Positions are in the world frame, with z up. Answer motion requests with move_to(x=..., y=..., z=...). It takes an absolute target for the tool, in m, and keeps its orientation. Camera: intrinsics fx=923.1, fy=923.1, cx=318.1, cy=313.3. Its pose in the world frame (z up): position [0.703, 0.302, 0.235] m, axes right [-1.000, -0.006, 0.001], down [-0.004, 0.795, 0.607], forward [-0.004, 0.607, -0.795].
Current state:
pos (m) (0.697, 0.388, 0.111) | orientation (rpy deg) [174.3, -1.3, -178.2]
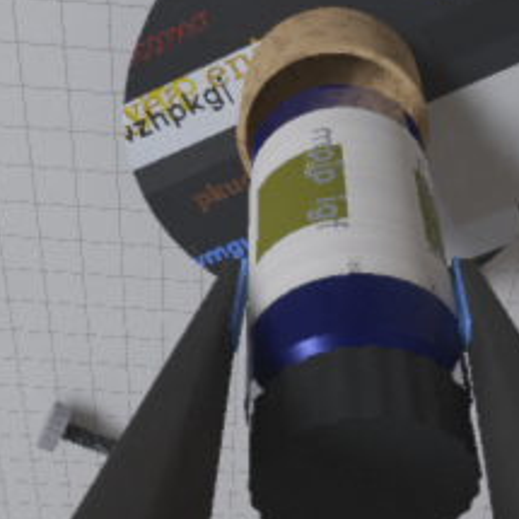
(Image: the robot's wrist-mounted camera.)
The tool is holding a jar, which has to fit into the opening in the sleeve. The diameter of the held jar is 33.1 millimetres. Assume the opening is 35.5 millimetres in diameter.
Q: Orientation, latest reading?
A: [174.3, -1.3, -178.2]
